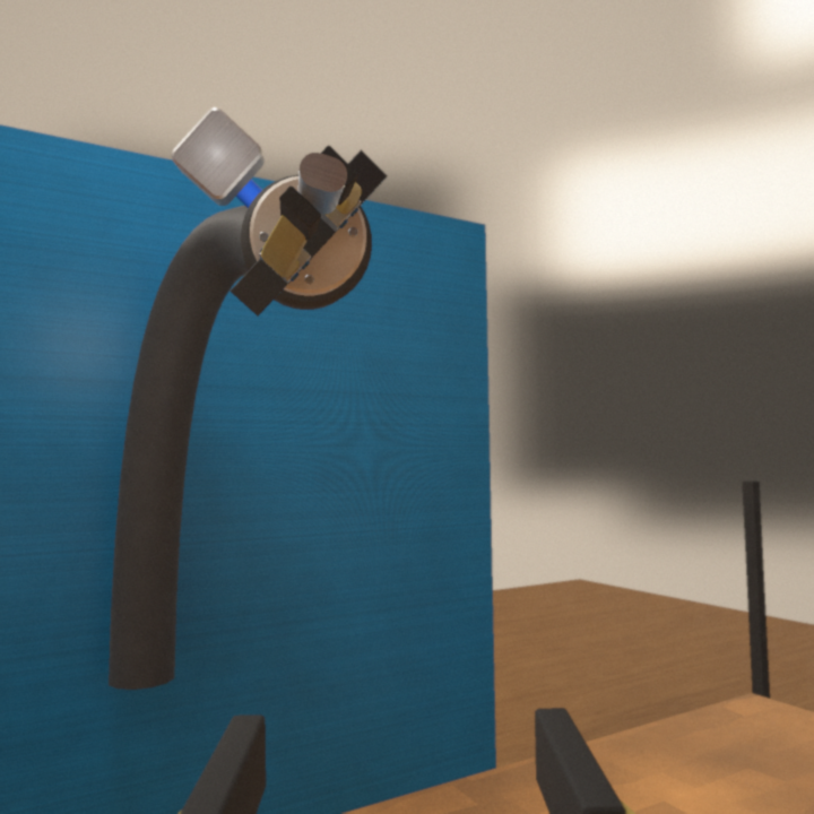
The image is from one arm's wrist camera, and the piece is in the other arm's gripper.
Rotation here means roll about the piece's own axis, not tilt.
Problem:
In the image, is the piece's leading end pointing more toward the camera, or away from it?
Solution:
toward
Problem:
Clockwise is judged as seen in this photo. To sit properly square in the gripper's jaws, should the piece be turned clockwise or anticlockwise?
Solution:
clockwise
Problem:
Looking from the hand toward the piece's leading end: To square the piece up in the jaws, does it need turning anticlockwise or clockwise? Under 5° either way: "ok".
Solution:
anticlockwise
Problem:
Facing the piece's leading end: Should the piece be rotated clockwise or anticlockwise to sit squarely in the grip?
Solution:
clockwise
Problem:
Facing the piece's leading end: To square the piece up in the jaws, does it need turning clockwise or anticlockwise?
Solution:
clockwise
